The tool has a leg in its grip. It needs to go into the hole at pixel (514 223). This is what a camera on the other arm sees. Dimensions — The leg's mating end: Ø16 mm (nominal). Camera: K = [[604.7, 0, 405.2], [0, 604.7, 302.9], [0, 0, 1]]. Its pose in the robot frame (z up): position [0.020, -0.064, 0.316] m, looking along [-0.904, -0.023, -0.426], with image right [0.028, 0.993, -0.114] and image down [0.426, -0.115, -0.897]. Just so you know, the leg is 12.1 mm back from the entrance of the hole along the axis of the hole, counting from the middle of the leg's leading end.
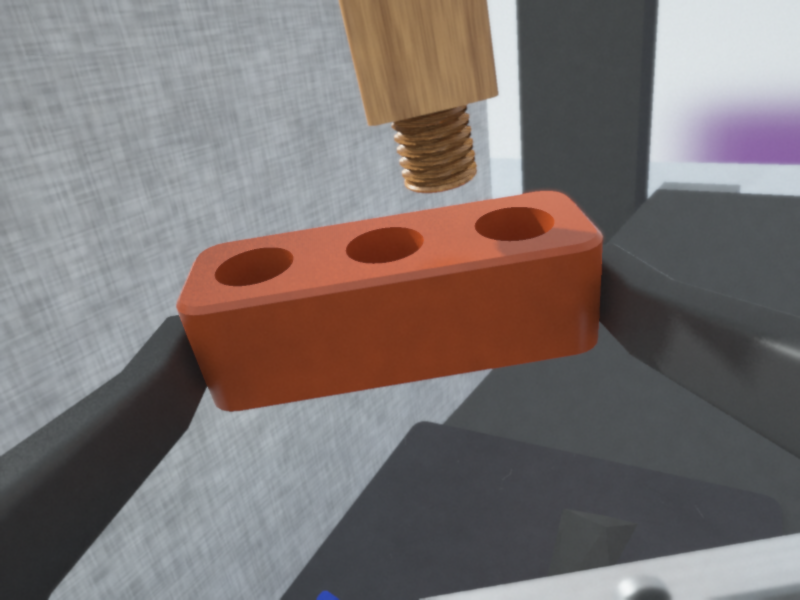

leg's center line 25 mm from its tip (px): (418, 54)
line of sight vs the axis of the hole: 65 degrees
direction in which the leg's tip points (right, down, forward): [0.20, 0.83, 0.52]
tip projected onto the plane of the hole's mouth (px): (446, 231)
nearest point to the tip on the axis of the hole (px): (511, 169)
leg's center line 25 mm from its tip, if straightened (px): (427, 52)

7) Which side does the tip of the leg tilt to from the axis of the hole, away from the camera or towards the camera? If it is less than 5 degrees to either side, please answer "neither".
neither

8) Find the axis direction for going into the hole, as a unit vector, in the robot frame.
[-0.12, 0.02, -0.99]

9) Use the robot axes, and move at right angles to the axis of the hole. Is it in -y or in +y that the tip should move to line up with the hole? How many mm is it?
+y, 14.8 mm

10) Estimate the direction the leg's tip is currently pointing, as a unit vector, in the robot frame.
[-0.11, 0.09, -0.99]

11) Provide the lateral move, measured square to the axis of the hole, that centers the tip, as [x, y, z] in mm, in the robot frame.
[0.7, 14.8, 0.2]

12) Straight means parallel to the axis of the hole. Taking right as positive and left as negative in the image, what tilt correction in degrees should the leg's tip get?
-4°
